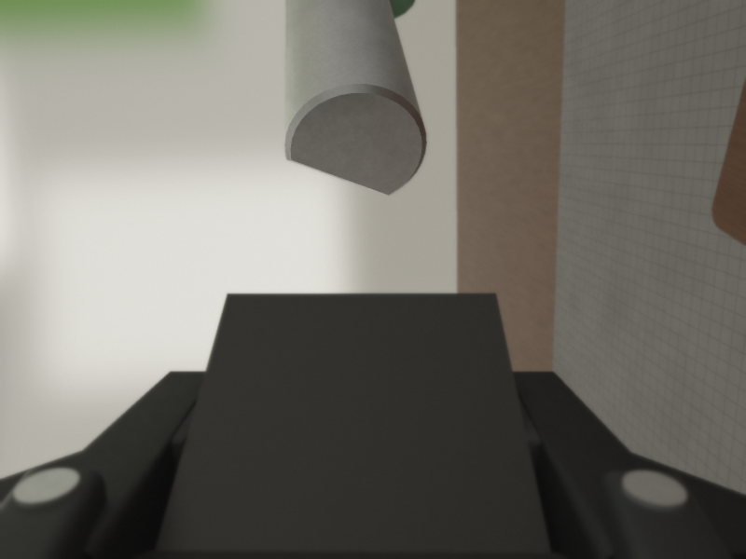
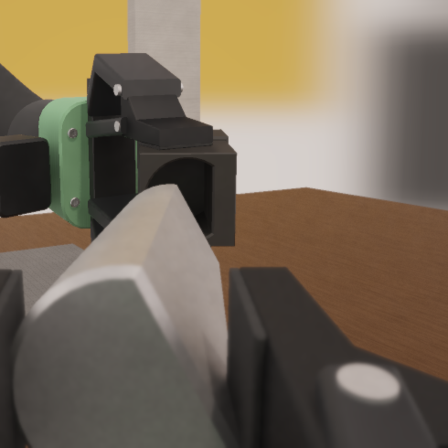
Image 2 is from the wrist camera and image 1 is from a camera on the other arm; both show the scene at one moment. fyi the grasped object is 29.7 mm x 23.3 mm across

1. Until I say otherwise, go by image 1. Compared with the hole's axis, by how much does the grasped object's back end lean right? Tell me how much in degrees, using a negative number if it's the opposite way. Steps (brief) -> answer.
Tip at x=356, y=152
50 mm back along its center line: x=341, y=40
If it were straight, that would be at x=362, y=56
The difference has a component of 20.8 px left
At about 3.74 px/mm, that's 20.8 / 3.74 = 5.6 mm
Its back end leans asin(5.6 / 50) = 6° that way, so its tip points right
Answer: -6

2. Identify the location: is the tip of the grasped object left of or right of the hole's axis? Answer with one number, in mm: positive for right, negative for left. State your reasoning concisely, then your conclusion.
Tip at x=356, y=152, hole at x=363, y=374
Gap along the axis ≈ 51.3 mm
Pushed straight in, it lands at x=346, y=339
Its miss has a component of 18.8 px left
Scale that way ≈ 6.8 px/mm
Offset = 18.8 / 6.8 = 2.8 mm
Answer: -2.8

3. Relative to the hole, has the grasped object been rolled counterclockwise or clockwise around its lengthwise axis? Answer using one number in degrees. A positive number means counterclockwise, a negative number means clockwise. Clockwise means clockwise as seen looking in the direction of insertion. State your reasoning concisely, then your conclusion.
Across its tip, its midline runs from x=296, y=129 to x=412, y=174
Matched to the hole, that would run from x=291, y=156 to x=421, y=148
So it's rolled about 28° counterclockwise
Answer: 28

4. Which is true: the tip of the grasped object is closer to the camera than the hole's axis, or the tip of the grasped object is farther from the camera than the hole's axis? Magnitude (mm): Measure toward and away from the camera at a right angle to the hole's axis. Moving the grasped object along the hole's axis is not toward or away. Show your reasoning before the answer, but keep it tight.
Image 1: tip at x=356, y=152, hole at x=363, y=374
Image 2: tip at x=170, y=237, hole at x=187, y=200
Let g be the gap along the axis, d the offset away from image 1's camera, and s the offset to the right in image 1
s ≈ -2.8 mm
In image 1 it looks 45.3 mm out along the axis: 0.79 g - 0.61 d - 0.01 s = 45.3
In image 2 it looks -7.1 mm across the axis (right is positive): 0.98 d - 0.2 s = -7.1
Solving: g = 51.3 mm, d = -7.8 mm
Answer: closer, 7.8 mm

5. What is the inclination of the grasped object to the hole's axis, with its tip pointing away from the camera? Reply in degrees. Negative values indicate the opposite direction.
5
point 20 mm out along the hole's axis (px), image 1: x=366, y=283
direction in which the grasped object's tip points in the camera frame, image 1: [0.10, 0.74, -0.67]
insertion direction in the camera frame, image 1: [-0.01, 0.68, -0.73]
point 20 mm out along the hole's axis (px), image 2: x=191, y=215
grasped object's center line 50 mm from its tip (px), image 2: x=155, y=289
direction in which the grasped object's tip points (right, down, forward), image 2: [0.13, -0.09, 0.99]
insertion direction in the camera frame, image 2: [0.04, -0.19, 0.98]
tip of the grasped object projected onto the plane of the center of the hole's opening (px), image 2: x=165, y=194
